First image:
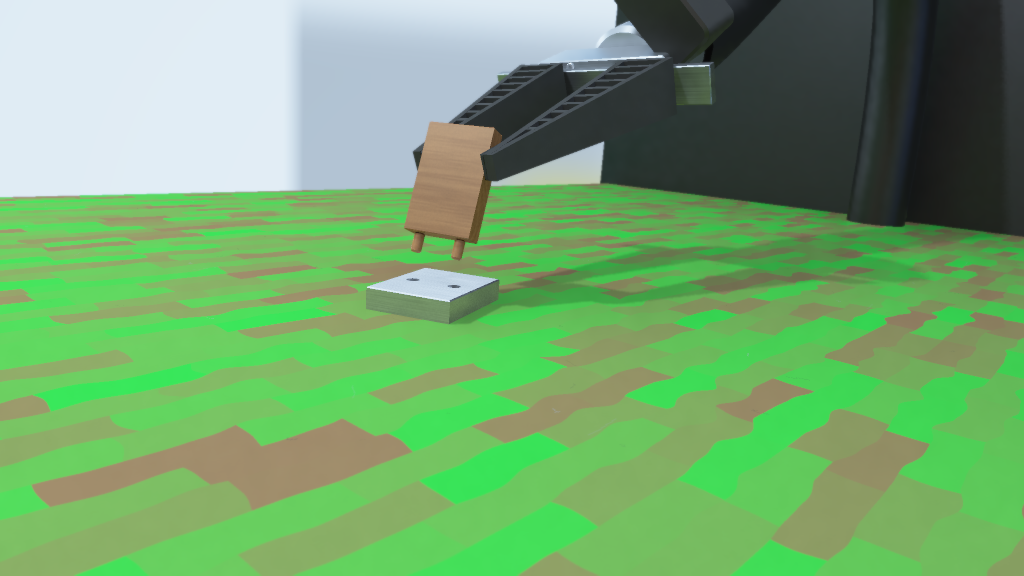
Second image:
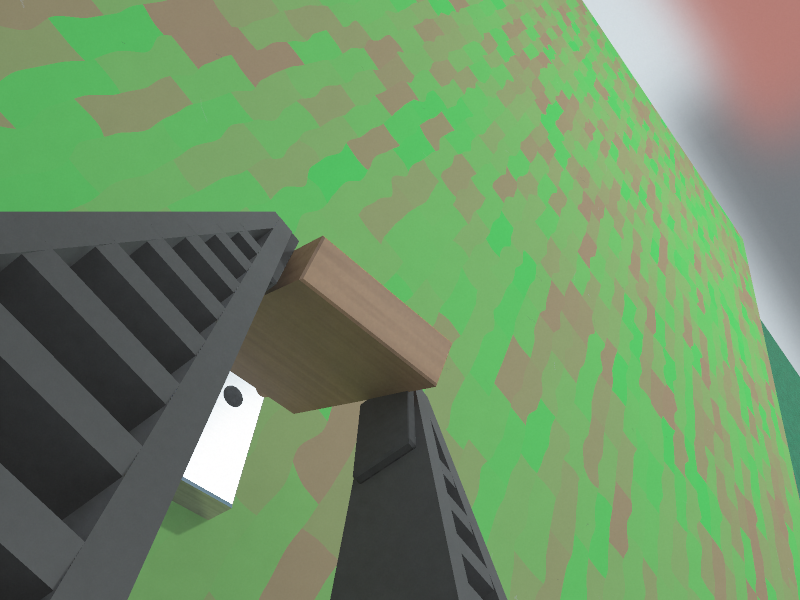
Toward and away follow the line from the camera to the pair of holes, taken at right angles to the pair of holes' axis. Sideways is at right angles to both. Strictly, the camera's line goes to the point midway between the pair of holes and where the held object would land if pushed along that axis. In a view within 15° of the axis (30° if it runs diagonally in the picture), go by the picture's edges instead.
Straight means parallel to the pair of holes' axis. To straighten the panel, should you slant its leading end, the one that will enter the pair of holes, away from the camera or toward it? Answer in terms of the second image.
toward

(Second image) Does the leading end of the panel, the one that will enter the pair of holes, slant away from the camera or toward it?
away

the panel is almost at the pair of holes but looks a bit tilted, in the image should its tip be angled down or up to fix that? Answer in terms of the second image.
its tip should be angled down.

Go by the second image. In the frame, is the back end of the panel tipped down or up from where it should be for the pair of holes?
down

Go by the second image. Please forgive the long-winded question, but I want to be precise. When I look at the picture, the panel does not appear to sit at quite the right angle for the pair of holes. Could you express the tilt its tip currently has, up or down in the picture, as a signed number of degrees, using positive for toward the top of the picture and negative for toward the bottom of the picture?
+7°

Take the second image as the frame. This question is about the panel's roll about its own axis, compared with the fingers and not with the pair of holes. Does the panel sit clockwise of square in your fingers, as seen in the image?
No

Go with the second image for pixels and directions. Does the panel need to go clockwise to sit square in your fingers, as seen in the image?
Yes

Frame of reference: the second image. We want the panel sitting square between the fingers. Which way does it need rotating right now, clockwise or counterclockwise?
It needs rotating clockwise, by 15°.

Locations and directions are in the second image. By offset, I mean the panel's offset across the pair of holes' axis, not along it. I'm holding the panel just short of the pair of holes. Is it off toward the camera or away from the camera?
It's off toward the camera.

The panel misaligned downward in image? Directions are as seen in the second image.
Yes

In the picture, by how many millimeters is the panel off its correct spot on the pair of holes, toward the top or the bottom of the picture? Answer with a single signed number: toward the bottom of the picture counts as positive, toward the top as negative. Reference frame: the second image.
+1.9 mm

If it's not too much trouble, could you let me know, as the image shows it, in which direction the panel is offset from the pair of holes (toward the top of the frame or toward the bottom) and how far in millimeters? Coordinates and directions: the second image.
Toward the bottom of the frame, 1.9 mm
